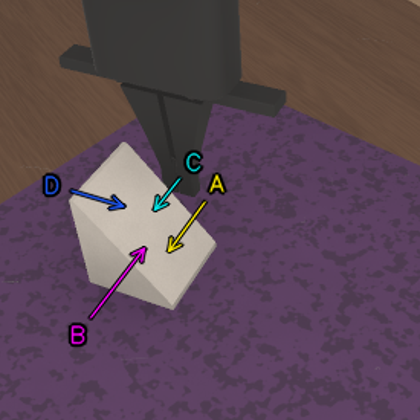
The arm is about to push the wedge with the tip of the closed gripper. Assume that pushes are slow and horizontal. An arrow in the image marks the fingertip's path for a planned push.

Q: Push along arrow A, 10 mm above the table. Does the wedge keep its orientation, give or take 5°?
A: No
